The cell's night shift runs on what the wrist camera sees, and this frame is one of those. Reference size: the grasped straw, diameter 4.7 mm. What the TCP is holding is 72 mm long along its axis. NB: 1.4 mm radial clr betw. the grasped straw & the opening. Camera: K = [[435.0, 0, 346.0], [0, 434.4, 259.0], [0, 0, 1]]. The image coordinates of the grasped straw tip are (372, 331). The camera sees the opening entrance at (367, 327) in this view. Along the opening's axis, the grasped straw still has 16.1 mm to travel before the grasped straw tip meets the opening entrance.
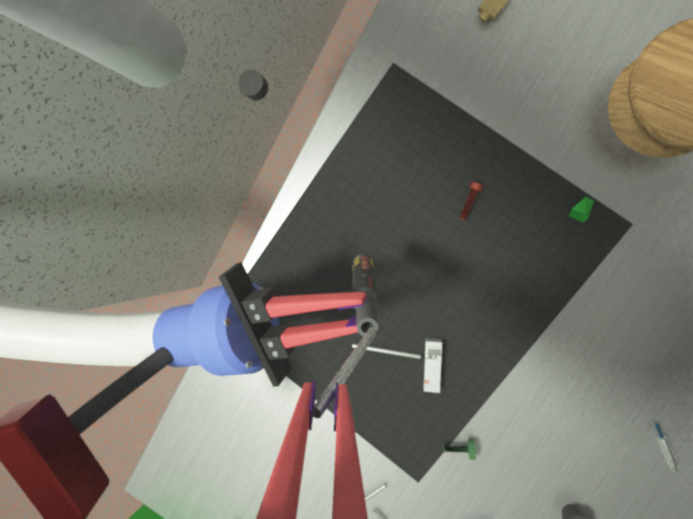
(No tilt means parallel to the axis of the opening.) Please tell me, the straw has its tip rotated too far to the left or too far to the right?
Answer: Too far to the right.

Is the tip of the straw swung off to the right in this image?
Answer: Yes.

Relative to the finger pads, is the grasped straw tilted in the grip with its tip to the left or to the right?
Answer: Right

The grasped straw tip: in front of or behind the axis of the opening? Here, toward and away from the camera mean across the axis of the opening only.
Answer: In front

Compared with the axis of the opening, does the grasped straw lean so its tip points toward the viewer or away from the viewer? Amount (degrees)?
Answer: Away, 3°

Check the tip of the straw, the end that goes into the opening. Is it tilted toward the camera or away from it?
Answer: Away from it

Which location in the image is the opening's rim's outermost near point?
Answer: (366, 321)

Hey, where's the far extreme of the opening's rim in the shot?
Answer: (367, 333)

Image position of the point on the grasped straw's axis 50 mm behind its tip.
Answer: (337, 382)

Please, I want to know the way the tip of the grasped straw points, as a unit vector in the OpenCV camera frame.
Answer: [0.35, -0.28, 0.89]

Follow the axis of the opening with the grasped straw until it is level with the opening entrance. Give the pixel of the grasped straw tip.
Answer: (371, 317)
